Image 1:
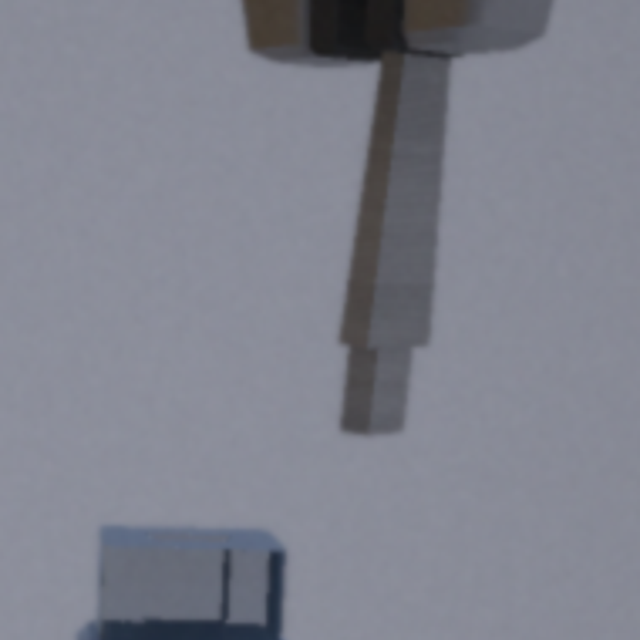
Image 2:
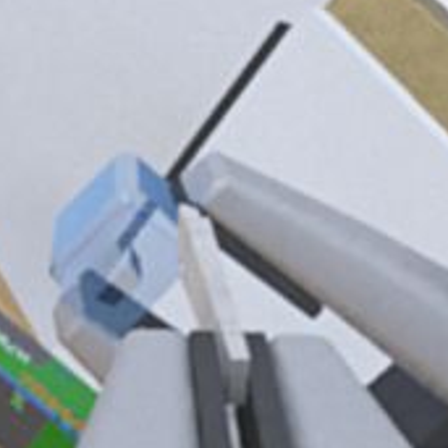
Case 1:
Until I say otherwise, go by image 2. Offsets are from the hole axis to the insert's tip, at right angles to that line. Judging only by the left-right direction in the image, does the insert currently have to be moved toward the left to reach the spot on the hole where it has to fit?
Yes
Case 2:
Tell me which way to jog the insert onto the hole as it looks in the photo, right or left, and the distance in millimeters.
Left, 8.0 millimeters
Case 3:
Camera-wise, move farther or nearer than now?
Farther
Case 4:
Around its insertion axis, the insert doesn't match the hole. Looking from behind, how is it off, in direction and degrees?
Counter-clockwise by 41.0°
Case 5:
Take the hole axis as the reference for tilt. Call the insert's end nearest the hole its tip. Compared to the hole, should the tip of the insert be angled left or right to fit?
Right.
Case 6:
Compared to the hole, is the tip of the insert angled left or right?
Left.
